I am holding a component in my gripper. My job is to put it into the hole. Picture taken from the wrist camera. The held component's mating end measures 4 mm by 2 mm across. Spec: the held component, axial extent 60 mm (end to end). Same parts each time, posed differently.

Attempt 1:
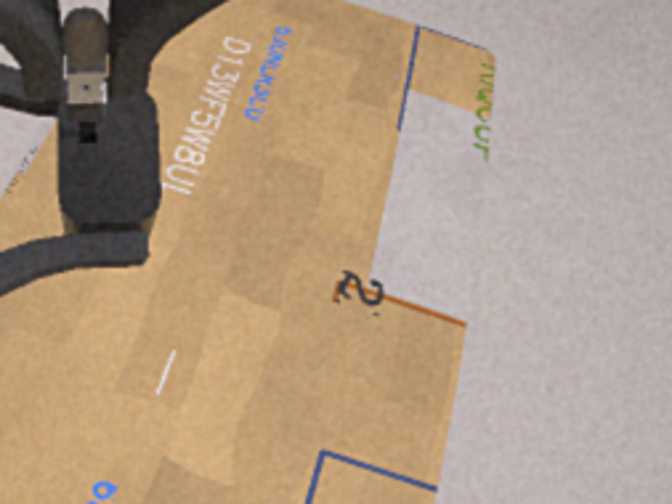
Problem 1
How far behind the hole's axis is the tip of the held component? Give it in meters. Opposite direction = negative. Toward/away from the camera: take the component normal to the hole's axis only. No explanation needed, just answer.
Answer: 0.000
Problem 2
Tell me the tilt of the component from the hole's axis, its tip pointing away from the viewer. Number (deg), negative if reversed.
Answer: 0
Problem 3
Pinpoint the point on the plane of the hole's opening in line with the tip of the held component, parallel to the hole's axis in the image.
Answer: (87, 137)

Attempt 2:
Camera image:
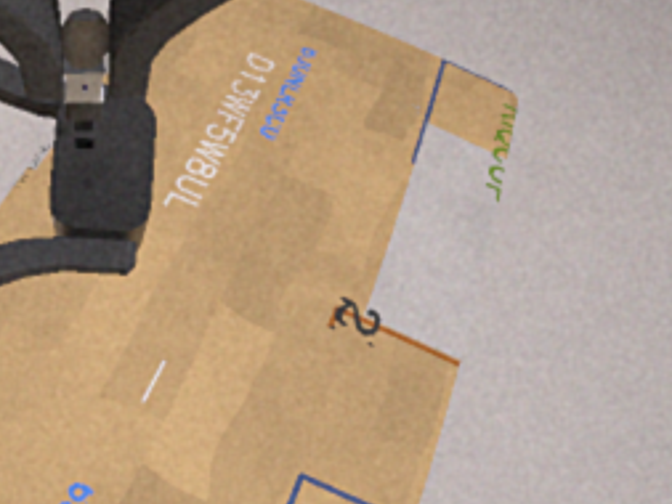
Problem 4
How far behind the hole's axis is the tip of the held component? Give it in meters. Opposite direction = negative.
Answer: 0.001
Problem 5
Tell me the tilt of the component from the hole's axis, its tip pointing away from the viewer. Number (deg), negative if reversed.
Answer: 1
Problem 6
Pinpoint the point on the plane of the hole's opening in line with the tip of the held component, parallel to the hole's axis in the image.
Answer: (83, 138)

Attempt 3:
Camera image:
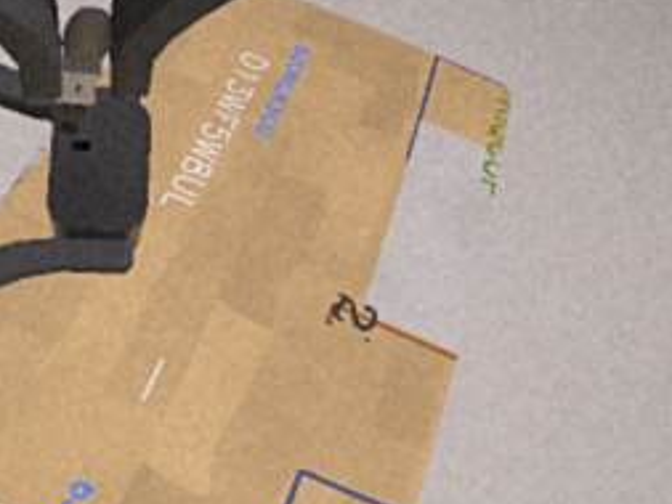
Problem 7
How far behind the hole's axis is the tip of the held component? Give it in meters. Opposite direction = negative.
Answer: 0.000
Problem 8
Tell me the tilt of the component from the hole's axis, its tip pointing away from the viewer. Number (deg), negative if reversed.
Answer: 0
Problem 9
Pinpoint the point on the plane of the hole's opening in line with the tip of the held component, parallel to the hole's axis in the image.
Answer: (69, 145)
